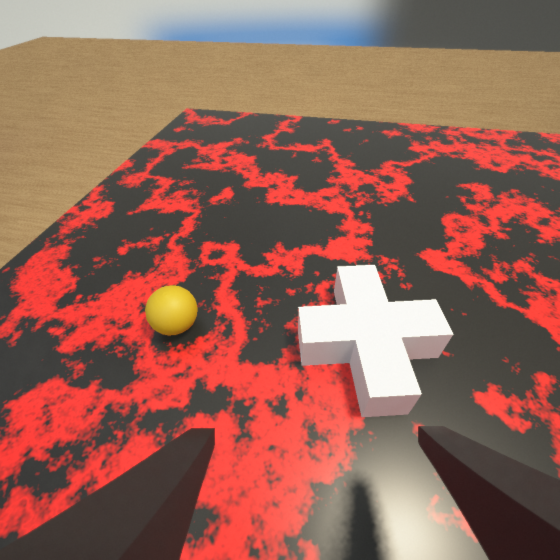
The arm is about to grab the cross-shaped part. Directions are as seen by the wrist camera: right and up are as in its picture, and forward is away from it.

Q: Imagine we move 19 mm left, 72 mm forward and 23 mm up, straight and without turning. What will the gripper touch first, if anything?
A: The cross-shaped part
